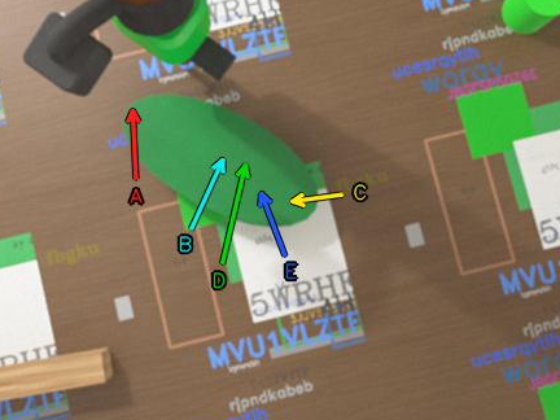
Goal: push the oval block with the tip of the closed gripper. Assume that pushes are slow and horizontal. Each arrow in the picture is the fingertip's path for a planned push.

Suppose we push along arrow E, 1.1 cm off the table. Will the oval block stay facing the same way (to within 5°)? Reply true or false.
false
